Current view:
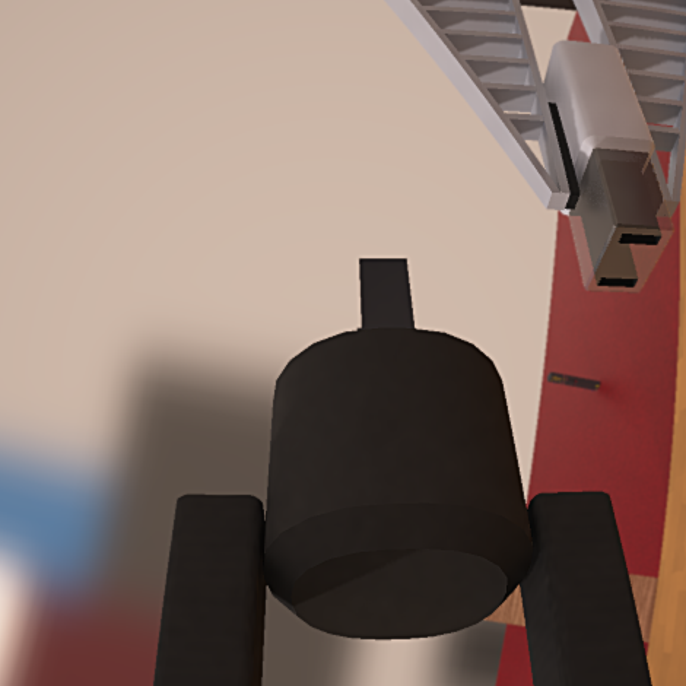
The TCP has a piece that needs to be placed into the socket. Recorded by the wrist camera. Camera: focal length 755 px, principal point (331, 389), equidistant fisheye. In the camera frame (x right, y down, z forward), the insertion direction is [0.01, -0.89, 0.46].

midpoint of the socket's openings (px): (628, 261)
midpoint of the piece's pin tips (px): (380, 296)
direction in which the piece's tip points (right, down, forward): [0.00, -0.75, 0.67]
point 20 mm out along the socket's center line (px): (651, 360)
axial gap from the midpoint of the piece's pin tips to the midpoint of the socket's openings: 18.5 mm
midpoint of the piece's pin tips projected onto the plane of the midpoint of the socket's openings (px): (376, 197)
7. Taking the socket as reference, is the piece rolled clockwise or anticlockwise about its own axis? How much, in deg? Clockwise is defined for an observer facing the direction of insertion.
0°
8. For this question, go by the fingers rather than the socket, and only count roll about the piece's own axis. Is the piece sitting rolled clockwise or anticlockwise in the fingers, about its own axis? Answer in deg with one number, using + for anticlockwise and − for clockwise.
0
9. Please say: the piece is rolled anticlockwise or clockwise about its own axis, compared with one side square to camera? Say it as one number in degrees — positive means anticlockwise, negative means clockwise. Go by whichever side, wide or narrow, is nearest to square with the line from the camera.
-6
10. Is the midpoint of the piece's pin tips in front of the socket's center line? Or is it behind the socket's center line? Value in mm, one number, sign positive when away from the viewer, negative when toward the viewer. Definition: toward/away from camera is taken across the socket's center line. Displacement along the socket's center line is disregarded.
-26.9
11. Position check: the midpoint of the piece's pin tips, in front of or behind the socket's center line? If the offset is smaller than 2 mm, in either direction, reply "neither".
in front
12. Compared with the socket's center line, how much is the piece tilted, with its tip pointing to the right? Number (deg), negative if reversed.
-4
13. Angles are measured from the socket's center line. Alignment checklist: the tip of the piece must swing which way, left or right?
right
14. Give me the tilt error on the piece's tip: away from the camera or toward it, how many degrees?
Away from the camera, 13°
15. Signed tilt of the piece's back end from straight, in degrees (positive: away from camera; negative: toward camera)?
-13°
